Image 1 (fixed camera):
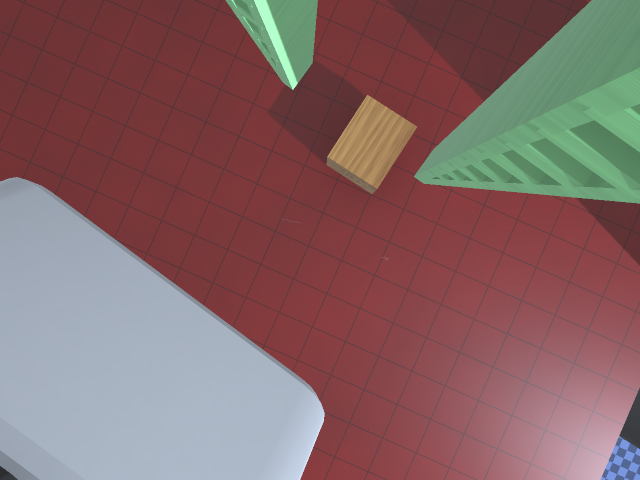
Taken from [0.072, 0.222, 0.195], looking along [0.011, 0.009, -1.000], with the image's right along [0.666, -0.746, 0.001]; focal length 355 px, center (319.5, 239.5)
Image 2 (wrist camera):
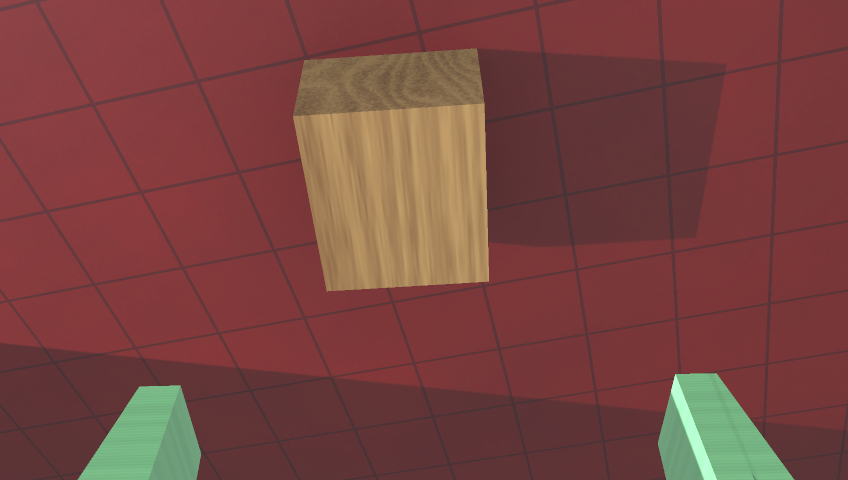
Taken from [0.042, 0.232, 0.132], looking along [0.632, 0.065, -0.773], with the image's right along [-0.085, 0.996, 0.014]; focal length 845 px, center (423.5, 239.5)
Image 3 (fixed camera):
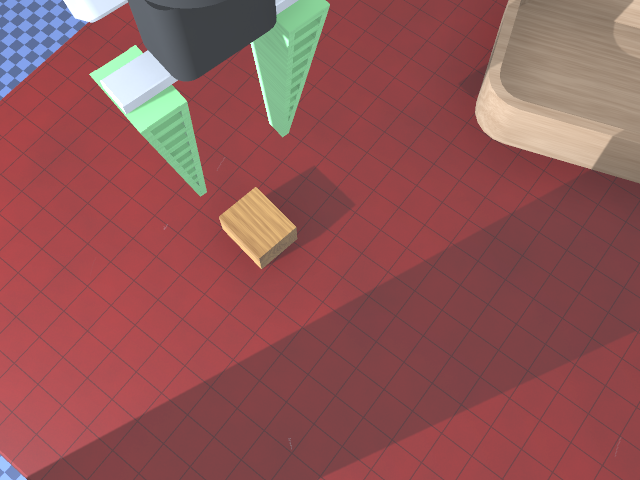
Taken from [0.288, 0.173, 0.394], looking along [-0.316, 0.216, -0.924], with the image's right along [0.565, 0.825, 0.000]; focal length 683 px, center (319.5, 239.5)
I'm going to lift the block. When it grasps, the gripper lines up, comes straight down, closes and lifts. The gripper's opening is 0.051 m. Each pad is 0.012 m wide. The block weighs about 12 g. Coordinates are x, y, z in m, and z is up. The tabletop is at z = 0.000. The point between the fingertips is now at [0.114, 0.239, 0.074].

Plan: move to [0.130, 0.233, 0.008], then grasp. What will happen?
It's held firmly, and lifts cleanly.

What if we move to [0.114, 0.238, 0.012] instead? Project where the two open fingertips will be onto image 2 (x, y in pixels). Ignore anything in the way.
[260, 117] and [571, 110]

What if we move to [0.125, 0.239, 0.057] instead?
[224, 371] and [613, 362]
